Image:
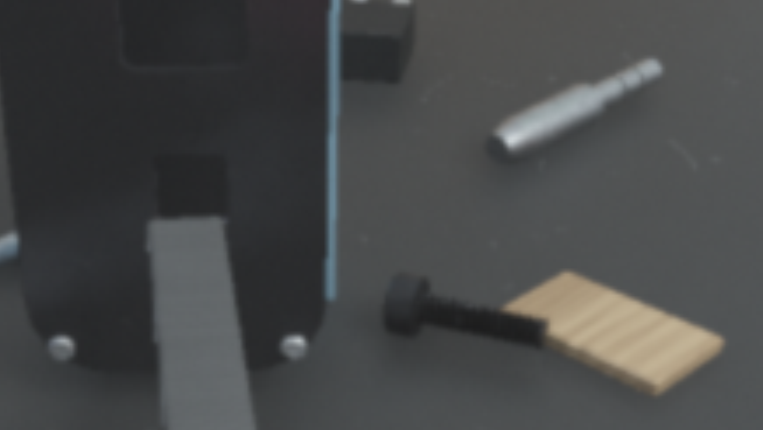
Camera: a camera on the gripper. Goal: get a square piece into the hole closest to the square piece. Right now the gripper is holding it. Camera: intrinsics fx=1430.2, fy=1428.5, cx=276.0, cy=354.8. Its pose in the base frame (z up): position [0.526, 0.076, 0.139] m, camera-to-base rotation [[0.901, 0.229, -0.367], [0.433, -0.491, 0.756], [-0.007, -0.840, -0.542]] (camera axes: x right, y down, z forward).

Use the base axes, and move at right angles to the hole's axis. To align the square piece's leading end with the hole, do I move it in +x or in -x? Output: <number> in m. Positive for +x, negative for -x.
-0.0007

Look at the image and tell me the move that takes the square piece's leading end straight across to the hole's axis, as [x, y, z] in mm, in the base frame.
[-0.7, -0.3, -3.3]
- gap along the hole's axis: 0.0247 m
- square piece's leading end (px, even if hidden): [185, 247]
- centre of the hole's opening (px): [190, 190]

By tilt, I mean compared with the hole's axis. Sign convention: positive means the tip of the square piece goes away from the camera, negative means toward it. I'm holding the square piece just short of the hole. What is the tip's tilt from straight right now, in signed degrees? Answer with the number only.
-4

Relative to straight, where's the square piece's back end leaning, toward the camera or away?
It's leaning away from the camera.

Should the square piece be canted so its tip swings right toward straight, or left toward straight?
Right

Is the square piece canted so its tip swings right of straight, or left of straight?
Left
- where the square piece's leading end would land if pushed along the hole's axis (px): [194, 171]
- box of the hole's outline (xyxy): [152, 157, 226, 222]
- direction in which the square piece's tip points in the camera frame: [-0.12, -0.61, 0.79]

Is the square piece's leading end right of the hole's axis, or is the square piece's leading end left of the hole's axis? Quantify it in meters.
right, 0.0003 m

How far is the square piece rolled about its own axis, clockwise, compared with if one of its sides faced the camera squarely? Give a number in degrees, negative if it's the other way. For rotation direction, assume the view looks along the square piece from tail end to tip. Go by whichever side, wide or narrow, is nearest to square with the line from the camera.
4

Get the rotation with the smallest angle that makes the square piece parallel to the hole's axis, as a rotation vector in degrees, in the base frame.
[-4, -2, -7]
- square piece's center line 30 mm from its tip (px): [201, 380]

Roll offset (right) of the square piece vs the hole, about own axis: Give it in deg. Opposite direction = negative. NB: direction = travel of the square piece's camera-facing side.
0
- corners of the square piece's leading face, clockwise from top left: [151, 222], [217, 218], [218, 272], [154, 276]

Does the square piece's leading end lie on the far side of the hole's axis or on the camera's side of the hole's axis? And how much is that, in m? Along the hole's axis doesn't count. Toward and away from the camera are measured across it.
camera's side, 0.0033 m

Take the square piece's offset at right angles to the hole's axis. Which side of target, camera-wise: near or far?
Near.

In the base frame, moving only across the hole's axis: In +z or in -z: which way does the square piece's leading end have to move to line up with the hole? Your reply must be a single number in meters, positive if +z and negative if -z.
-0.0033

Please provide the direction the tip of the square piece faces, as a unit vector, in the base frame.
[-0.53, 0.84, 0.08]
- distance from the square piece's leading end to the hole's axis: 0.0033 m
